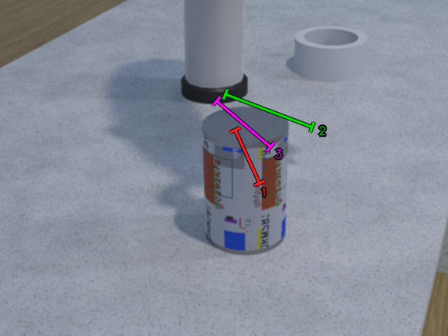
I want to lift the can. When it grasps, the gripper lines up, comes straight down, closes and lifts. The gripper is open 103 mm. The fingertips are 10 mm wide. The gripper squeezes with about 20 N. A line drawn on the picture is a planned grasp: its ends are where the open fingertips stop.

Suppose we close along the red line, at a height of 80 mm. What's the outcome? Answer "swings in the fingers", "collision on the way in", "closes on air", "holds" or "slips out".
holds
